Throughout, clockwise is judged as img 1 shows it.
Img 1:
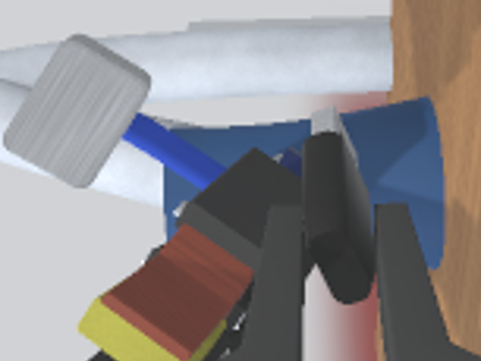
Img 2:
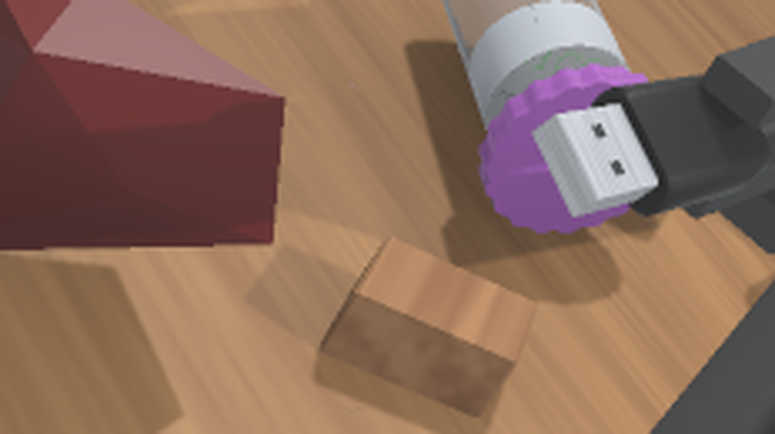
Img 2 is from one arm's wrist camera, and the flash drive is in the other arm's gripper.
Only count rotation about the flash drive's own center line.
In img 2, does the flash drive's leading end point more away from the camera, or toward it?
Toward
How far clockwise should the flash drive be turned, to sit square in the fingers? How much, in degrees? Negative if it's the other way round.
21
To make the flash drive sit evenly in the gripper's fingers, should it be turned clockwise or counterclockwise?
Clockwise
